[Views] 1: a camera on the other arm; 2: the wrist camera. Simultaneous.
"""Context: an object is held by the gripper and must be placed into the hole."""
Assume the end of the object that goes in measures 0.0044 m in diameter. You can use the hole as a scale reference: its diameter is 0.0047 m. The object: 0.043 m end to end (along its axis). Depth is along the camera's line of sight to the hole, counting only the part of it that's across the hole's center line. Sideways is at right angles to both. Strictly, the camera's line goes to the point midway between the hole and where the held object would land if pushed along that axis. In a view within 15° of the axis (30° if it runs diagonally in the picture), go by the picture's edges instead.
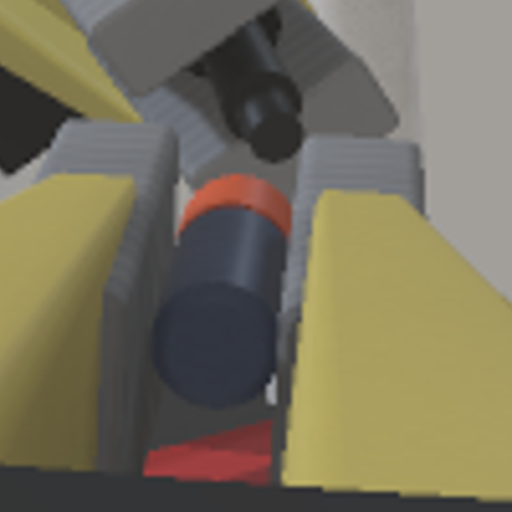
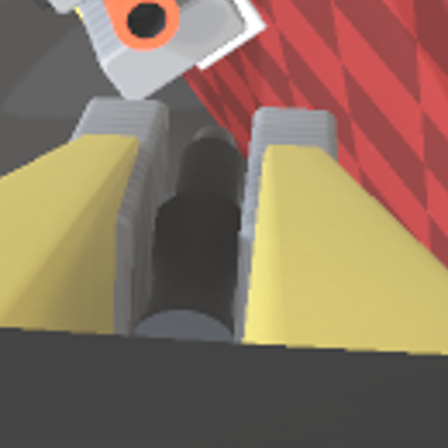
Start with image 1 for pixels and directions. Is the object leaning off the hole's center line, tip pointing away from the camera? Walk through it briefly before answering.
Tip at (277, 138)
10 mm back along its center line: (251, 85)
If it were straight, that would be at (282, 107)
The difference has a component of 17.9 px toward the camera
At about 12.06 px/mm, that's 17.9 / 12.06 = 1.5 mm
Its back end leans asin(1.5 / 10) = 9° that way, so its tip points away from the camera
Answer: Yes
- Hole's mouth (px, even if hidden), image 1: (239, 231)
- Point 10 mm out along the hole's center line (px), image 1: (247, 190)
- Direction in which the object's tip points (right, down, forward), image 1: [0.18, 0.45, -0.87]
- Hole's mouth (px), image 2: (146, 20)
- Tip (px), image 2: (214, 144)
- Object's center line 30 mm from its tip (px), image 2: (194, 283)
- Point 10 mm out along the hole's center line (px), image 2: (164, 59)
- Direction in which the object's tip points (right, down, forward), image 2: [0.06, -0.39, 0.92]
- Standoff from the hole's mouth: 27.8 mm
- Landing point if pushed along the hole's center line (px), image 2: (158, 25)
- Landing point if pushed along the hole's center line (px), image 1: (259, 243)
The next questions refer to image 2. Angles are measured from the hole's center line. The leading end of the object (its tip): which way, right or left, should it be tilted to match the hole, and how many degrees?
Left, 13°
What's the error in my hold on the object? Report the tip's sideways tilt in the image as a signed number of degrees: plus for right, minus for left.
13°
